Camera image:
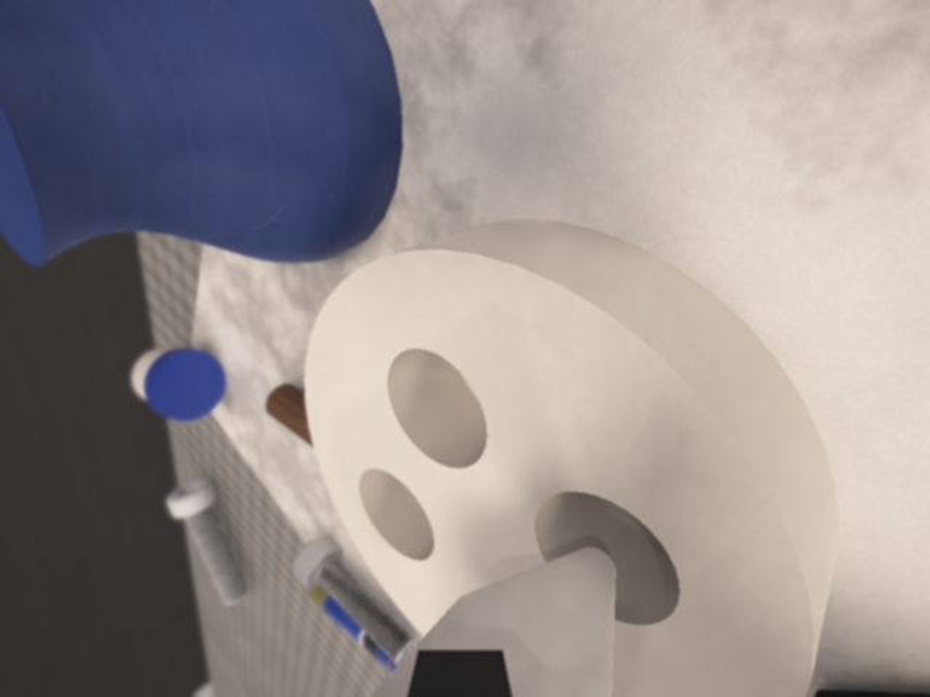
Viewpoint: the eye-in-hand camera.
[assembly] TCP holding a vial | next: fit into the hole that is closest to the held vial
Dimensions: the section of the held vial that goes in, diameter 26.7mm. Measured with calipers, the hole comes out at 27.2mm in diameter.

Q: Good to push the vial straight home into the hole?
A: Yes. It's lined up and straight, so push it straight in.
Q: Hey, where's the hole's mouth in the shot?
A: (600, 558)
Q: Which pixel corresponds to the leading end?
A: (597, 563)
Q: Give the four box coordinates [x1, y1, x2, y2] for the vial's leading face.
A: [580, 546, 615, 579]
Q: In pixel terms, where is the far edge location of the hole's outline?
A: (575, 596)
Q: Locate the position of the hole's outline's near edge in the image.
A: (631, 514)
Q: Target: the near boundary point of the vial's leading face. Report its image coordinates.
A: (604, 553)
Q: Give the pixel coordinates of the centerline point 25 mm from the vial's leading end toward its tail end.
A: (518, 678)
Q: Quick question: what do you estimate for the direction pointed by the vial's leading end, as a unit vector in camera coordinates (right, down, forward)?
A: [0.63, -0.37, 0.69]
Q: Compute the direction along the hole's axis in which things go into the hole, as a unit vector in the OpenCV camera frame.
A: [0.63, -0.37, 0.69]
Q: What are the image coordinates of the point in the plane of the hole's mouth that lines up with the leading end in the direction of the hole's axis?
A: (600, 559)
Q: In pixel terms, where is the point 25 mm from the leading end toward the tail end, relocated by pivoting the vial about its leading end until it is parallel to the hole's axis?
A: (518, 678)
